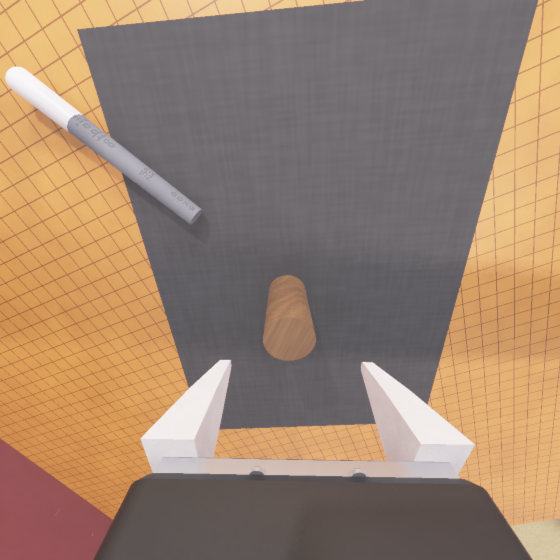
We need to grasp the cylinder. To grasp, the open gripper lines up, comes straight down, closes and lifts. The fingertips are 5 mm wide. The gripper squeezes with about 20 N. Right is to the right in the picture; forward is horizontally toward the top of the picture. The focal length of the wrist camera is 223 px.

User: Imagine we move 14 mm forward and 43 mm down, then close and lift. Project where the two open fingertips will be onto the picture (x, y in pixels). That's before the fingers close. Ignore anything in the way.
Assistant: (241, 305) and (344, 307)

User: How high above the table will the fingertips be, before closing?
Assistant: 52 mm

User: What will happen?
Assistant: It's held firmly, and lifts cleanly.
